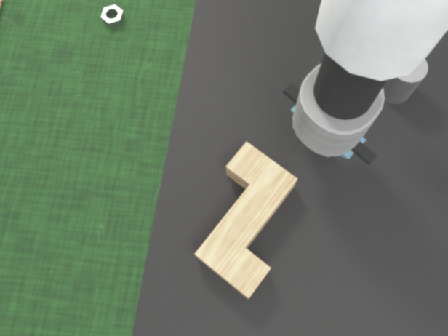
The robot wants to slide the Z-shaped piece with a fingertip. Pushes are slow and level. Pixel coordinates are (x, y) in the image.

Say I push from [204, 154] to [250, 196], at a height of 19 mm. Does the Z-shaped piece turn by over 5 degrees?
Yes
